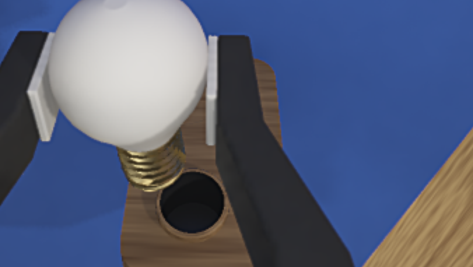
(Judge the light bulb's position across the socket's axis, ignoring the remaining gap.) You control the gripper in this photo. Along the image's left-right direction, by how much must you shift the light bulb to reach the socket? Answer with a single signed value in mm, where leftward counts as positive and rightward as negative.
-9.7 mm
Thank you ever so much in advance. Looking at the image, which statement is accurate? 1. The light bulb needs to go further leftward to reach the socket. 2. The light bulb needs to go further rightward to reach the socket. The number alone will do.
2
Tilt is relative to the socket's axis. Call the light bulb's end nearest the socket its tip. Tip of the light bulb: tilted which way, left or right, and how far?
5° to the right
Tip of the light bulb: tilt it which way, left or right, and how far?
5° to the left
